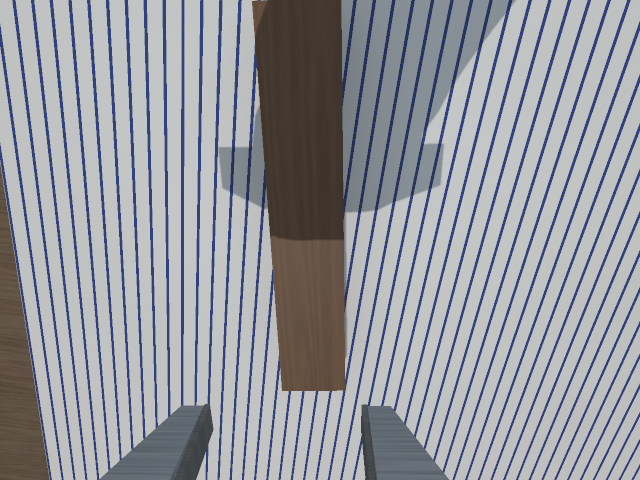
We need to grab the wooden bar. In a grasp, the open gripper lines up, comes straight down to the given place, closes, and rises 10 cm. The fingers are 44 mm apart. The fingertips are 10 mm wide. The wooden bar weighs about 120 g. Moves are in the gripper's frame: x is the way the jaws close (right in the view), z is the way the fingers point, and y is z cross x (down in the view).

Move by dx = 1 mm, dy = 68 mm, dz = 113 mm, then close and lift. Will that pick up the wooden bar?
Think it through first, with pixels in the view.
Open fingertips: (277, 363) and (348, 363)
Their height above the table: 12 mm
Way in: clear.
The fingers overlap it by 15 mm from their tips.
Width at the pads: 36 mm
Once gripped, the pads press on it head-on.
Weight: about 120 g
Center of mass: (307, 220), 93 mm horizontally from the middle of where it's gripped
The pads can hold that.
Answer: Yes.

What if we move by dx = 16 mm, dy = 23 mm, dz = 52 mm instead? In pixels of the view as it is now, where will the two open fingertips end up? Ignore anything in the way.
(287, 367) and (389, 367)

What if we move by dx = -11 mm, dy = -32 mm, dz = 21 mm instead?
(186, 285) and (324, 284)

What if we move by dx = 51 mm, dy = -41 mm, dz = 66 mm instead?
(368, 216) and (477, 215)

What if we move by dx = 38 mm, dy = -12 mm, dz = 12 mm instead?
(338, 357) and (481, 357)

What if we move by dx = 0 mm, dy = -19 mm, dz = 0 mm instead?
(204, 363) and (362, 363)

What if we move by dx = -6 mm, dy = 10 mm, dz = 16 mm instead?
(211, 403) and (339, 403)

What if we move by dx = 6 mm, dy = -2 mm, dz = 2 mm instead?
(232, 407) and (380, 407)
